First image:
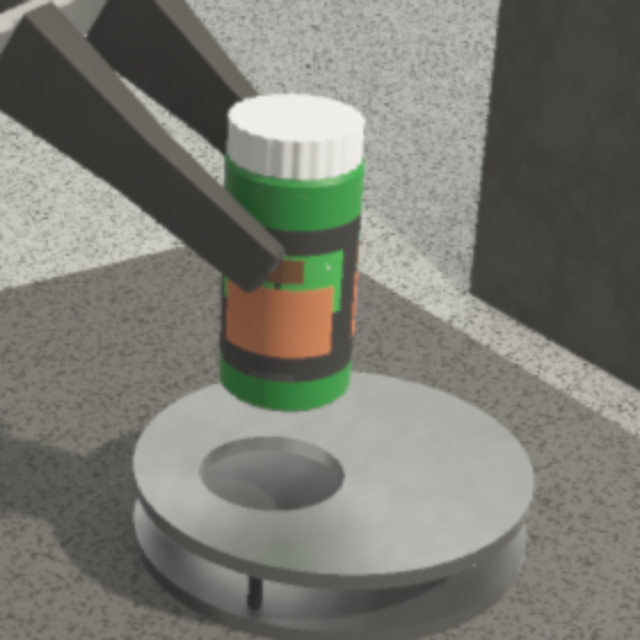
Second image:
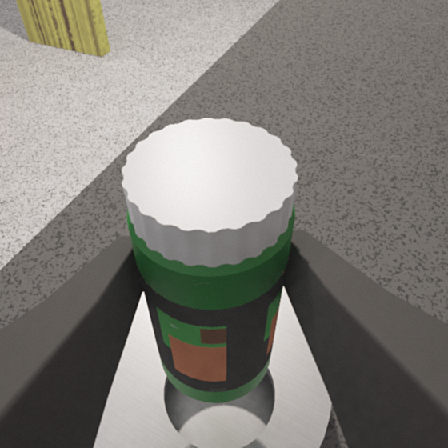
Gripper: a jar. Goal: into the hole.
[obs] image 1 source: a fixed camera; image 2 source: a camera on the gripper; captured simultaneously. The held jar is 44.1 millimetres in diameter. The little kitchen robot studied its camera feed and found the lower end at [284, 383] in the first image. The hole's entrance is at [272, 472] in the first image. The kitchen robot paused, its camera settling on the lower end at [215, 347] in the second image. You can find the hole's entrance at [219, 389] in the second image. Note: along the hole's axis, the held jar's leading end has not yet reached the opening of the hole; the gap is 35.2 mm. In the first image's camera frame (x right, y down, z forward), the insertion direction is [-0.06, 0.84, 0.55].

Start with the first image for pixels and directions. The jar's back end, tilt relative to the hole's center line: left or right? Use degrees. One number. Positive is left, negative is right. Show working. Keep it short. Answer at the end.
Lower end at [284, 383]
50 mm back along its center line: [290, 245]
If it were straight, that would be at [290, 245]
The difference has a component of 0.1 px left
At about 3.11 px/mm, that's 0.1 / 3.11 = 0.0 mm
Its back end leans asin(0.0 / 50) = 0° that way
Final answer: 0
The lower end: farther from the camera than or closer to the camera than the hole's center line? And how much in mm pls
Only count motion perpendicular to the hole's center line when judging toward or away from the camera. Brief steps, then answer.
The first image: lower end at [284, 383], hole at [272, 472]
The second image: lower end at [215, 347], hole at [219, 389]
Let g be the gap along the axis, d the offset away from the first image's camera, and s the offset to the right in the first image
s ≈ 2.9 mm
In the first image it looks 30.1 mm out along the axis: 0.86 g + 0.51 d = 30.1
In the second image it looks -1.1 mm across the axis (right is positive): -0.9 d - 0.44 s = -1.1
Solving: g = 35.1 mm, d = -0.2 mm
Final answer: 0.2 mm closer
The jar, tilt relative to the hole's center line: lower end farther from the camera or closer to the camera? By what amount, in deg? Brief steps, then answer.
Lower end at [284, 383]
50 mm back along its center line: [290, 245]
If it were straight, that would be at [290, 245]
The difference has a component of 0.1 px closer to the camera
At about 1.26 px/mm, that's 0.1 / 1.26 = 0.1 mm
Its back end leans asin(0.1 / 50) = 0° that way
Final answer: 0°
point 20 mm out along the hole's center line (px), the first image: [274, 422]
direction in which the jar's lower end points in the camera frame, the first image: [-0.06, 0.84, 0.55]
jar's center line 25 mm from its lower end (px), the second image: [214, 314]
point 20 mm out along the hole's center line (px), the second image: [218, 370]
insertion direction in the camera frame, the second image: [0.04, 0.71, 0.71]
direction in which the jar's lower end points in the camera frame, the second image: [0.04, 0.71, 0.71]
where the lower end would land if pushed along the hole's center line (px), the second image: [216, 383]
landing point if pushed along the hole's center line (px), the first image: [280, 473]
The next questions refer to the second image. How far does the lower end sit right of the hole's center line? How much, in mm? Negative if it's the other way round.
-1.1
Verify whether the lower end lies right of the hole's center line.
no
